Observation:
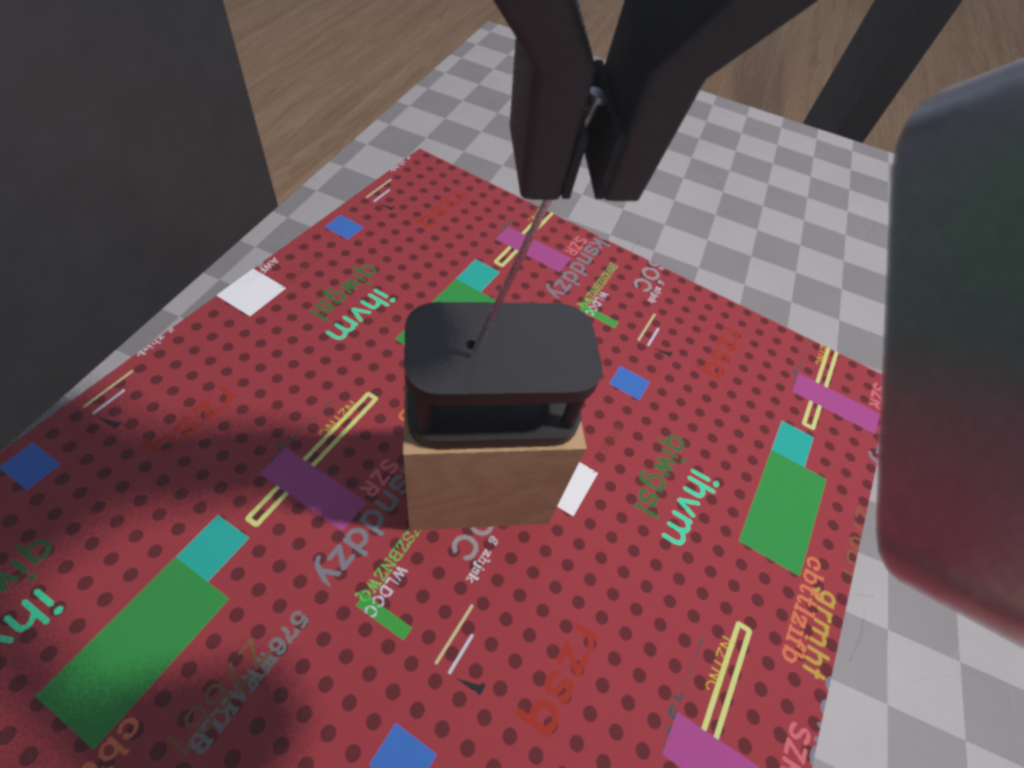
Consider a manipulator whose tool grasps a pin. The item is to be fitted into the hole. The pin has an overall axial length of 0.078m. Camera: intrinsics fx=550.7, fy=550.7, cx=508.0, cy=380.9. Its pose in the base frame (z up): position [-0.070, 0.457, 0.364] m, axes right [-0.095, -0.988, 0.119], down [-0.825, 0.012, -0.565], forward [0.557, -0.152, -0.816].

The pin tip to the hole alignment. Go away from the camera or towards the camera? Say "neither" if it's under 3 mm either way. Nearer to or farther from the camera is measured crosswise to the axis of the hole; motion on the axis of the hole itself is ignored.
away
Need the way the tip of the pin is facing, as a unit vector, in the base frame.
[-0.01, 0.23, -0.97]
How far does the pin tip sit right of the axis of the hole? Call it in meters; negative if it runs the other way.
+0.001
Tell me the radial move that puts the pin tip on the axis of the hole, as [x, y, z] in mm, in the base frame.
[4.4, 0.2, 0.0]
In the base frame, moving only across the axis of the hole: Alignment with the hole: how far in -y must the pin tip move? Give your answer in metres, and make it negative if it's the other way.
0.000
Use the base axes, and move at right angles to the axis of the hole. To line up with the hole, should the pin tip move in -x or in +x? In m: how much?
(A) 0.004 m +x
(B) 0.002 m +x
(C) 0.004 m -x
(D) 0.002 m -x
A
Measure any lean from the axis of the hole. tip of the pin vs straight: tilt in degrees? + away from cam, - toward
-3°
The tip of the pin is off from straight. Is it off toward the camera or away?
toward
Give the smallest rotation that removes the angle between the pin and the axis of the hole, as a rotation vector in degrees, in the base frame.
[-13, -1, 0]
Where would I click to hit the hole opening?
[471, 344]
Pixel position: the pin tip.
[473, 354]
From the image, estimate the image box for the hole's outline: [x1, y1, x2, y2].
[465, 340, 477, 349]
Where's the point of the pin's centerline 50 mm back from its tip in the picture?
[539, 216]
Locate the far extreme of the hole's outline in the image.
[472, 340]
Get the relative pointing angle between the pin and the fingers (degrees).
15°
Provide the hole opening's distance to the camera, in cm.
16.1 cm
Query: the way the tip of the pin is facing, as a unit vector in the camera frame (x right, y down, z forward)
[-0.34, 0.56, 0.75]
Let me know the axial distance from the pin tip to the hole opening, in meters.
0.001 m
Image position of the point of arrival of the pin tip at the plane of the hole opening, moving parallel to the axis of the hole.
[473, 356]
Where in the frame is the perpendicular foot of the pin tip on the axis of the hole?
[471, 342]
